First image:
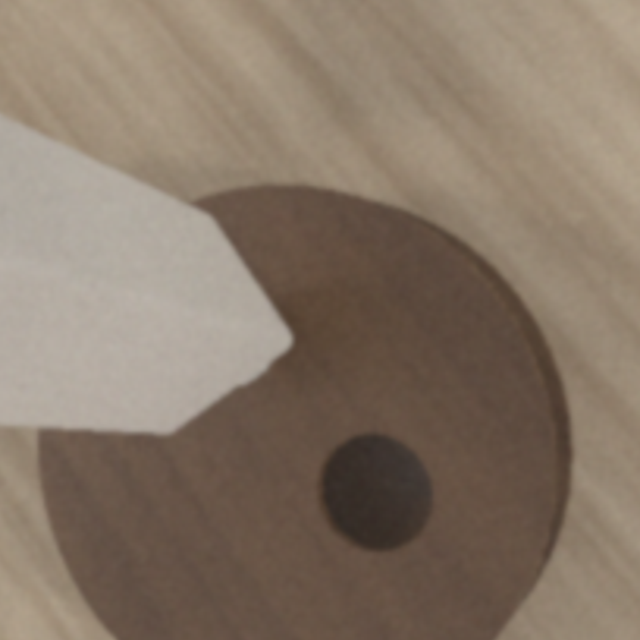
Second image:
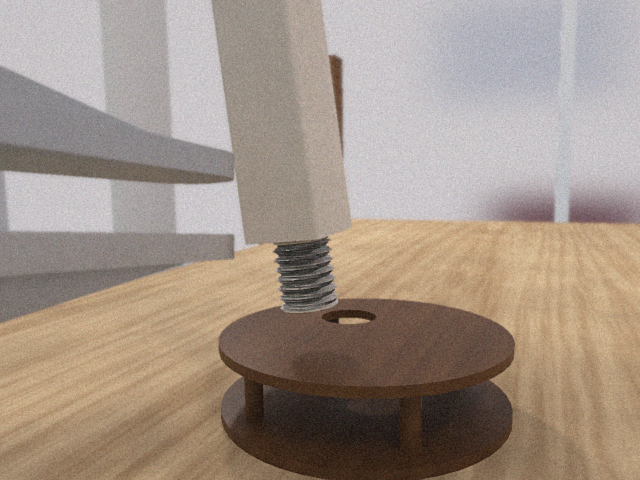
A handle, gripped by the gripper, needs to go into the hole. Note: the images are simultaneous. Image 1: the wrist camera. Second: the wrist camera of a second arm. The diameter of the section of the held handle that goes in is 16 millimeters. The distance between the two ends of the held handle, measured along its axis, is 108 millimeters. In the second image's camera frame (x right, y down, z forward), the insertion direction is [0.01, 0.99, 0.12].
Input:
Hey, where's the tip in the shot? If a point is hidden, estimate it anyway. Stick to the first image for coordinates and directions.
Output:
(229, 334)

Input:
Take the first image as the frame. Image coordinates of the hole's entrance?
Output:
(373, 492)

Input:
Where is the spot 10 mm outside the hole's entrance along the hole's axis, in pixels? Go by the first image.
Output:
(355, 502)

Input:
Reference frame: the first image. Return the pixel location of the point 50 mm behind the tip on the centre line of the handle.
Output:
(93, 299)

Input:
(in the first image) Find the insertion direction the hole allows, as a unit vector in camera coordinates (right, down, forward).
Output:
[0.45, 0.00, 0.89]

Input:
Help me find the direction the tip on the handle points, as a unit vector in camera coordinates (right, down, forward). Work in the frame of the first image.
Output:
[0.39, 0.10, 0.92]

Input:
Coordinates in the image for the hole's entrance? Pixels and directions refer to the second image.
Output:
(348, 316)

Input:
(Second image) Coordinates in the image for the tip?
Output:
(310, 306)

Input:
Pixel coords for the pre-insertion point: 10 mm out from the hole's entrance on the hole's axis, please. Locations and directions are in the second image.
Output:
(348, 286)

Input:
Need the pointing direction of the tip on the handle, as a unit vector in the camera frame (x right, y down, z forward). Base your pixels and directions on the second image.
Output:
[0.13, 0.98, 0.11]

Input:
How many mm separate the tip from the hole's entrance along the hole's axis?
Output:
10.4 mm

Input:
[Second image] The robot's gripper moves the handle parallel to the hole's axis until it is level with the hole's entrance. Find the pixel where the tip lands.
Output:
(310, 343)

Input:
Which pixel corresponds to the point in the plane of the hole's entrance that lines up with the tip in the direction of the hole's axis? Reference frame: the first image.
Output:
(253, 333)

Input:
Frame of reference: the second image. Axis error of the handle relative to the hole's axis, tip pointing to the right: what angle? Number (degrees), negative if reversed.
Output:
7

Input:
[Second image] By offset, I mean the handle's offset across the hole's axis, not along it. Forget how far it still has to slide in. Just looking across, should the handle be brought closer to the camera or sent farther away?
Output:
farther away

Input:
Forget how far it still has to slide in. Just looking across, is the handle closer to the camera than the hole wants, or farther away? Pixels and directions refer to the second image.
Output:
closer

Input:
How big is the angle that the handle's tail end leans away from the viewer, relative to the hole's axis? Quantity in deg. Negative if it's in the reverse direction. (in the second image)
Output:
0

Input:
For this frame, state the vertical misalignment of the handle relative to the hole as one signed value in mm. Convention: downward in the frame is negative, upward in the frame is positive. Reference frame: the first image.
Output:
+27.7 mm

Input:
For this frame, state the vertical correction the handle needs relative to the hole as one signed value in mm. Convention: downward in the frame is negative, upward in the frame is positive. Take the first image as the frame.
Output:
-27.7 mm
